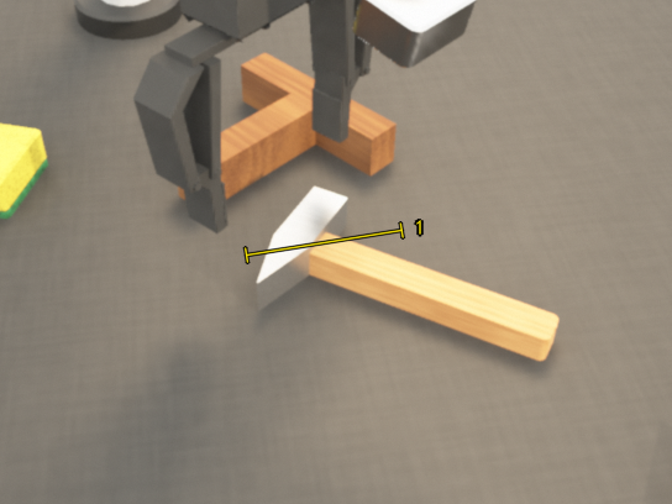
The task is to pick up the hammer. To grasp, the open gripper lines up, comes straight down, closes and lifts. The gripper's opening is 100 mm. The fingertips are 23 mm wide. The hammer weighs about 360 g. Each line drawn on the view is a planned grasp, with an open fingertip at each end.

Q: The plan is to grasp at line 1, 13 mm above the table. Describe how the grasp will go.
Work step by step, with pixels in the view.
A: Open fingertips: (246, 255) and (401, 230)
Way in: clear.
The fingers overlap it by 11 mm from their tips.
Width at the pads: 56 mm
Once gripped, the pads press on it about 30° from head-on.
Weight: about 360 g
Center of mass: (315, 245), 5 mm horizontally from the middle of where it's gripped
The pads can hold that.
Answer: It's held firmly, and lifts cleanly.
